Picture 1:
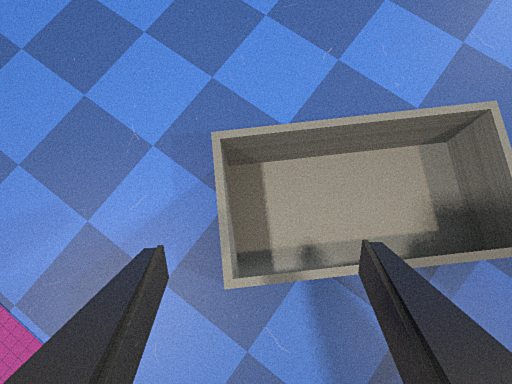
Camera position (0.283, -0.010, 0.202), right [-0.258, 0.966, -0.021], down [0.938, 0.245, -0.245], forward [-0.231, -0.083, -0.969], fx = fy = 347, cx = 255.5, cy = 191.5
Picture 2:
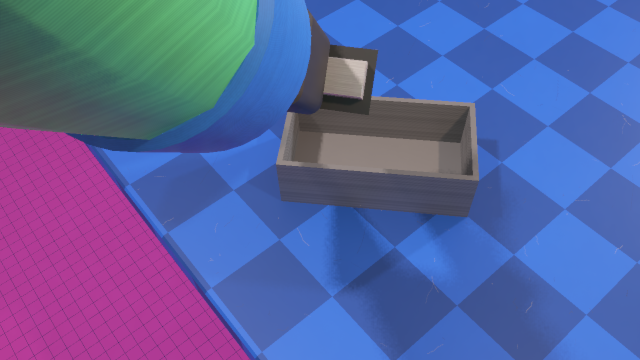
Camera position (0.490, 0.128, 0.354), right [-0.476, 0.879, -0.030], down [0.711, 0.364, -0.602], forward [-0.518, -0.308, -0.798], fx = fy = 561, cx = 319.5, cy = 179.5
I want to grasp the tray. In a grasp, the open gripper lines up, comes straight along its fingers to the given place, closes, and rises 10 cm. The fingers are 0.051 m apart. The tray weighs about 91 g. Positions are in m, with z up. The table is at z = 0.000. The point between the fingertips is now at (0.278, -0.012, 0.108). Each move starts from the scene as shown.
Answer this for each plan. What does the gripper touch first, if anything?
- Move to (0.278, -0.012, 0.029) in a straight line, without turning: The tray
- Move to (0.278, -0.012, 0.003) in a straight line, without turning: The tray
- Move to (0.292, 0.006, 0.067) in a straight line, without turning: Nothing
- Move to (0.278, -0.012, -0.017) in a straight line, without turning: The tray
